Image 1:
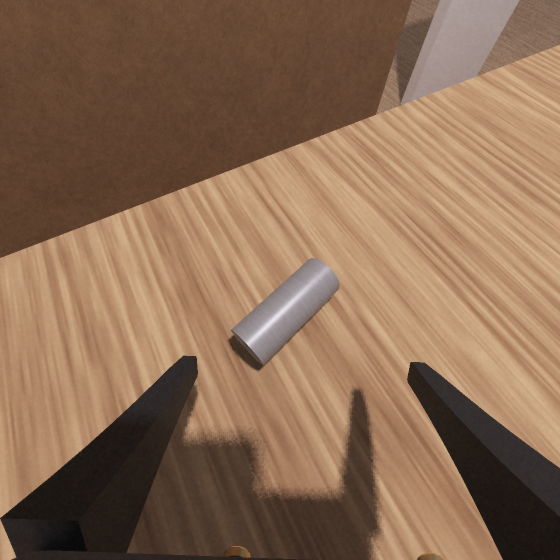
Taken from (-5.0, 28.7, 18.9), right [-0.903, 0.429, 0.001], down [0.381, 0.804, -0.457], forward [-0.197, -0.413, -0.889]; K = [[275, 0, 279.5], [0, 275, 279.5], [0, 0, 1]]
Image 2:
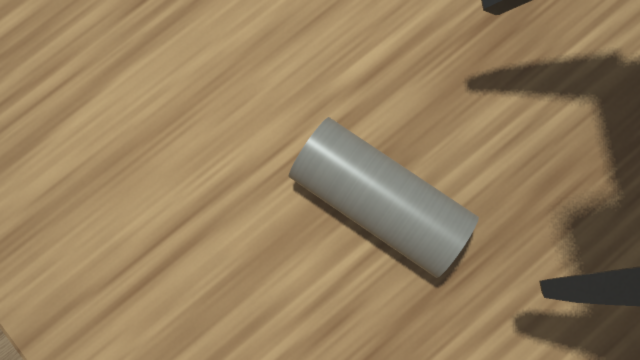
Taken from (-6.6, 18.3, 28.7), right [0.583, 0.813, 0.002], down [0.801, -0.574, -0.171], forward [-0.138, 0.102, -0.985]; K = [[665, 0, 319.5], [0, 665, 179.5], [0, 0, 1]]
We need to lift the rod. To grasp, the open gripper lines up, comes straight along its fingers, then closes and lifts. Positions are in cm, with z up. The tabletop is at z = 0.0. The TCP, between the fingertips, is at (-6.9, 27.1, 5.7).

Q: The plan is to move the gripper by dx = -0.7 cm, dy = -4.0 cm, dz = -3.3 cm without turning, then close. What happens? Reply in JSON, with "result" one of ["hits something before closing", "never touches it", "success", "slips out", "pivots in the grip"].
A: {"result": "slips out"}

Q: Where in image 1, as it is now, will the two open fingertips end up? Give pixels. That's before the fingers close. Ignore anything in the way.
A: (201, 311) and (356, 315)

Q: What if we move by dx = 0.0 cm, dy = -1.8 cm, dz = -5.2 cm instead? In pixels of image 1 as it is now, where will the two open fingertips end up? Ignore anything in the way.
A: (209, 353) and (358, 357)
